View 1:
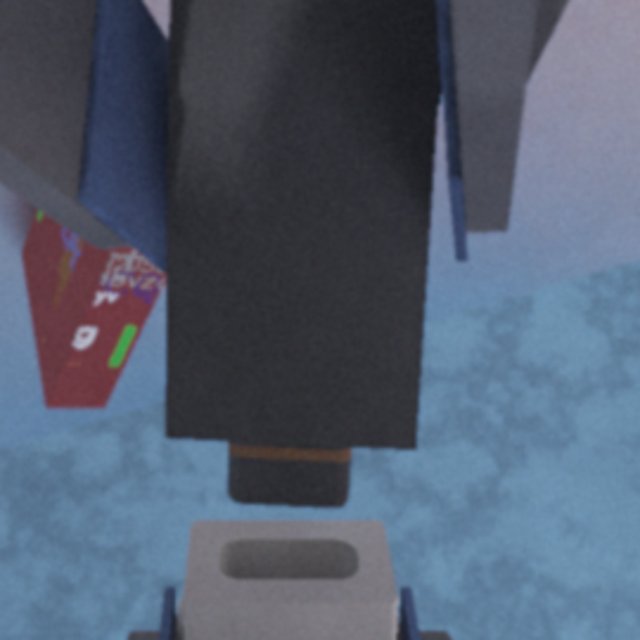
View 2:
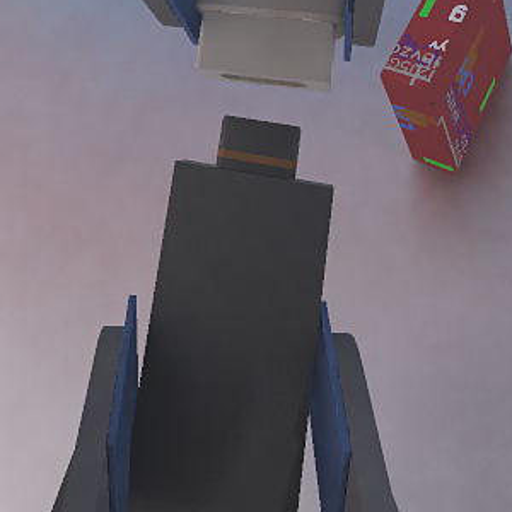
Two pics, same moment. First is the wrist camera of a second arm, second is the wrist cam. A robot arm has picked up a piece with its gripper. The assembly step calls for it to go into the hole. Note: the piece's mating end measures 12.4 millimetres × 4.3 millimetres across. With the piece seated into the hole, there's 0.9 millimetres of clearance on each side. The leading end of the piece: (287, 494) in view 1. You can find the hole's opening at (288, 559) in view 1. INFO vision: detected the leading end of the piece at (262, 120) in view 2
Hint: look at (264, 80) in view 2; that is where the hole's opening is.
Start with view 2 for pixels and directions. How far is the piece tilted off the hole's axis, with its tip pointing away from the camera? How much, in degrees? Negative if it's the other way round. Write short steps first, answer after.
If it were straight, the piece would be seen about 86° from end-on
It's seen about 89° from end-on
Its back end leans 89 - 86 = 3° away from the camera, so its tip points toward the camera
Answer: -3
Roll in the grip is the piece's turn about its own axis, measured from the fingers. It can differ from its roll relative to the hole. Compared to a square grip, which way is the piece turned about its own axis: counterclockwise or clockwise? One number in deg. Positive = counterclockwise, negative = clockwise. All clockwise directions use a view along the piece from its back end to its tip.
8
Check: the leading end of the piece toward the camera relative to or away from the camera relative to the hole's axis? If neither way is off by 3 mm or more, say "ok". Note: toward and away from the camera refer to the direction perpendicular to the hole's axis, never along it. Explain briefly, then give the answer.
View 2: tip at (262, 120), hole at (264, 80)
View 1: tip at (287, 494), hole at (288, 559)
Let g be the gap along the axis, d the offset away from view 2's camera, and s the offset to the right in view 2
s ≈ 0.3 mm
In view 2 it looks 6.2 mm out along the axis: 0.99 g + 0.12 d = 6.2
In view 1 it looks 5.9 mm out along the axis: 0.79 g + 0.61 d + 0.05 s = 5.9
Solving: g = 6.0 mm, d = 1.8 mm
Answer: ok
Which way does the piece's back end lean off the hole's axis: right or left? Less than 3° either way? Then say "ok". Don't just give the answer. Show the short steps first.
Tip at (262, 120)
50 mm back along its center line: (214, 476)
If it were straight, that would be at (221, 485)
The difference has a component of 8.0 px left
At about 7.17 px/mm, that's 8.0 / 7.17 = 1.1 mm
Its back end leans asin(1.1 / 50) = 1° that way, so its tip points right
Answer: ok
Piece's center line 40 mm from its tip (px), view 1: (302, 106)
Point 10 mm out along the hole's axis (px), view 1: (289, 471)
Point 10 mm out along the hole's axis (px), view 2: (257, 145)
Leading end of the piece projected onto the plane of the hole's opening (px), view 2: (266, 82)
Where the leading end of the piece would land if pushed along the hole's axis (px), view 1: (287, 546)
